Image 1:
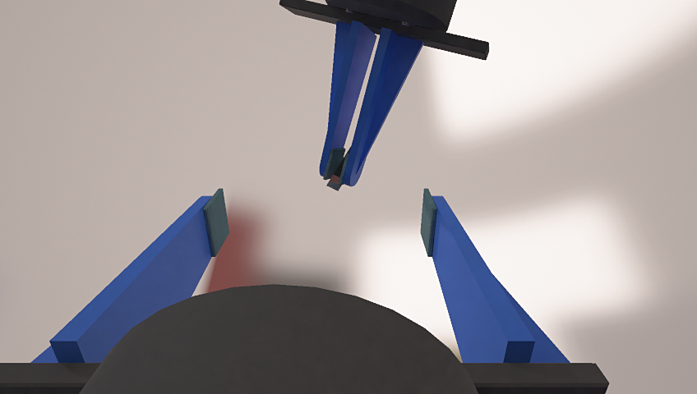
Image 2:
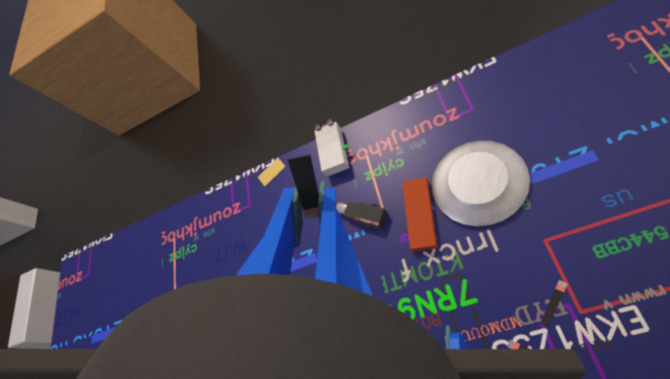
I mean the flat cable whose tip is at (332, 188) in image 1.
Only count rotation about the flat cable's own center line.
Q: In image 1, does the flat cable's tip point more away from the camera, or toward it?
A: toward
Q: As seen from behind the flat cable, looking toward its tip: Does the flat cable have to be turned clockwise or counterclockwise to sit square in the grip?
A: clockwise
